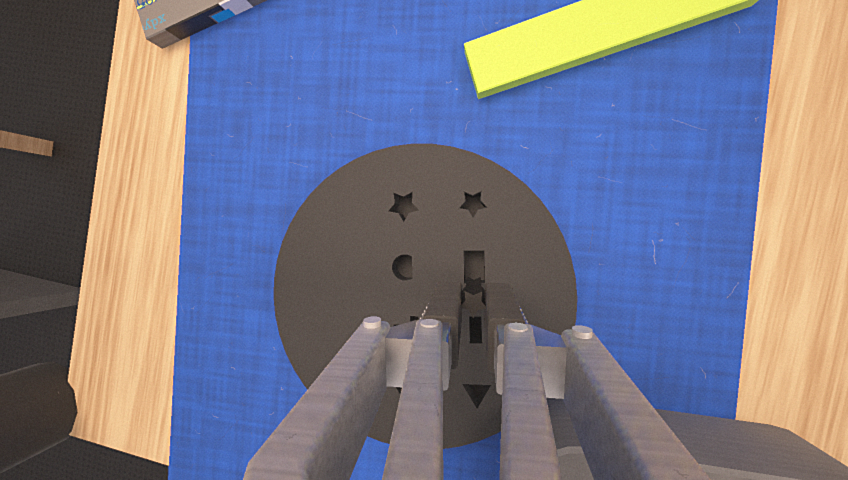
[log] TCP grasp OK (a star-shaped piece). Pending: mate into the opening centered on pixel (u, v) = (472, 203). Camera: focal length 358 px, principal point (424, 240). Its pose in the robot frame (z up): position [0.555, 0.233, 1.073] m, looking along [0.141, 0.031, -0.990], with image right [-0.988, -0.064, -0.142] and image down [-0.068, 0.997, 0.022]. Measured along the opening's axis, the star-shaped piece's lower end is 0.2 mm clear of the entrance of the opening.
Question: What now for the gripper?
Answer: Move the star-shaped piece 36.1 mm up in the image. Then slide it straight in.
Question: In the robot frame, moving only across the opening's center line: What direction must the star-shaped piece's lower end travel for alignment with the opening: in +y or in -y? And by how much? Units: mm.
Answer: -y, 36.0 mm
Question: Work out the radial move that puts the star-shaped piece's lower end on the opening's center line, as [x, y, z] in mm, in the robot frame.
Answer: [2.8, -36.0, 0.0]
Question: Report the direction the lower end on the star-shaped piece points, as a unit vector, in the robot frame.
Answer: [0.00, 0.00, -1.00]
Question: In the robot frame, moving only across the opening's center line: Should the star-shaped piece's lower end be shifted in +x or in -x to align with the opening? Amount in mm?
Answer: +x, 2.8 mm
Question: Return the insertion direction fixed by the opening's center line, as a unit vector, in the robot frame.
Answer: [0.00, 0.00, -1.00]
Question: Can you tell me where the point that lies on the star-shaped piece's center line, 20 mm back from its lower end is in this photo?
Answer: (473, 293)
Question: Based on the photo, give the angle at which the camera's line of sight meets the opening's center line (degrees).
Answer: 5 degrees
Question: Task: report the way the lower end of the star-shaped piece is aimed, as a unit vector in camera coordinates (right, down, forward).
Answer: [0.14, -0.02, 0.99]
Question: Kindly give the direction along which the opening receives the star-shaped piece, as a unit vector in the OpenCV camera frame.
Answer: [0.14, -0.02, 0.99]
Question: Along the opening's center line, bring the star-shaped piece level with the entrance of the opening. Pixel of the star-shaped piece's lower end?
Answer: (473, 285)
